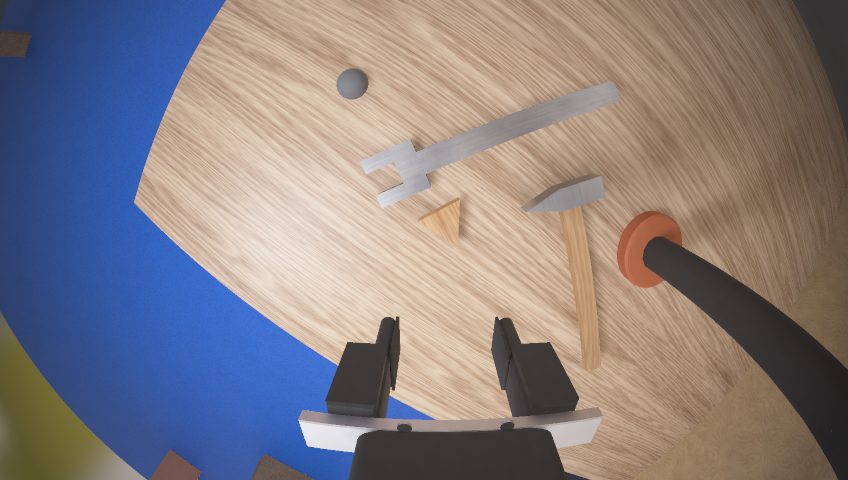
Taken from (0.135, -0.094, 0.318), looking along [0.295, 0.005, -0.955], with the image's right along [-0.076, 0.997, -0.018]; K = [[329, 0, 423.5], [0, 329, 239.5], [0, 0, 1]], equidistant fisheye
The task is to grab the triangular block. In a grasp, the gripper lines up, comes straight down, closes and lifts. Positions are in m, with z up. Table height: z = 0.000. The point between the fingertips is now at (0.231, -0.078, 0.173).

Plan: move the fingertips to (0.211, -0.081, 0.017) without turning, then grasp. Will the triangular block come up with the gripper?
No.
